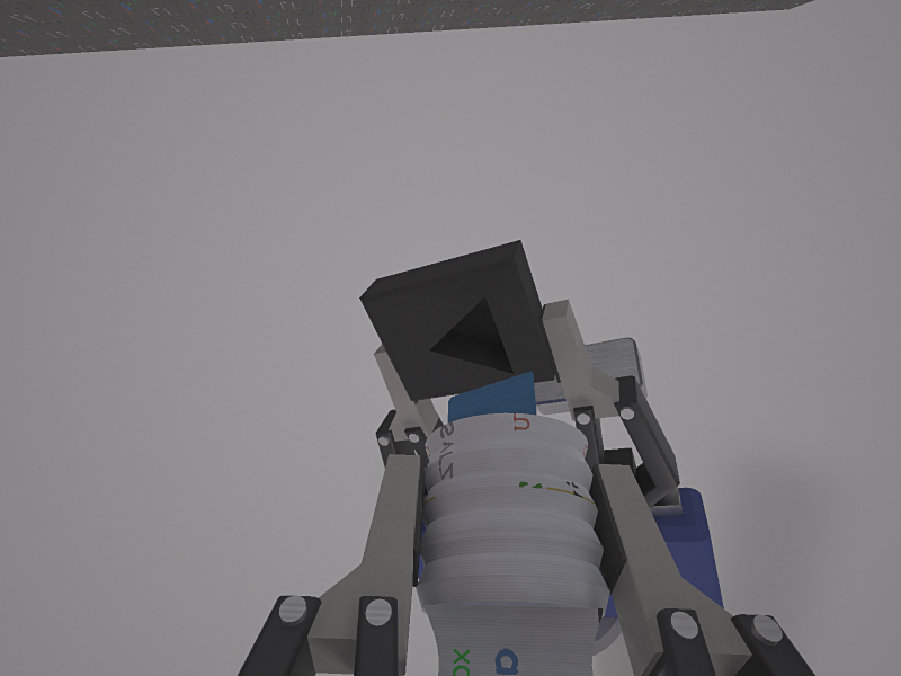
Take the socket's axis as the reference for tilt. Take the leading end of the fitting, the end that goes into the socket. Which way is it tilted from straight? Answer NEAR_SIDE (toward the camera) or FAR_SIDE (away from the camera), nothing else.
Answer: NEAR_SIDE
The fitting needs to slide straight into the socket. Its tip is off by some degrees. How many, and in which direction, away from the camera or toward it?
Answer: 19 degrees, toward the camera.
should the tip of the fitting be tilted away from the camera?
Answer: yes
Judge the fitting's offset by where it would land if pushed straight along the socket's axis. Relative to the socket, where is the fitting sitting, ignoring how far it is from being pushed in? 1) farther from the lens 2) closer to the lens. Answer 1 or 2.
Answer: 2
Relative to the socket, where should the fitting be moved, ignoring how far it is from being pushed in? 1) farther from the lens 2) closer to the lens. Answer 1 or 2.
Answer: 1
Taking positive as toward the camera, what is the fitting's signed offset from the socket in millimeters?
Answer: +4.8 mm
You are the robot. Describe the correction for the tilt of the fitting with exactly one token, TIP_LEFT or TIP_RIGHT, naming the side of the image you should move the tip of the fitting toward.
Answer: TIP_RIGHT
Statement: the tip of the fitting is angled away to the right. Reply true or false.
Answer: false
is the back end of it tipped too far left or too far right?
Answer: right
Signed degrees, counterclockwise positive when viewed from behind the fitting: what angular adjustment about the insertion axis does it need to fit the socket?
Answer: +19
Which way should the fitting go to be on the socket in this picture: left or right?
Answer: left
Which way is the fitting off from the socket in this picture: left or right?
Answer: right
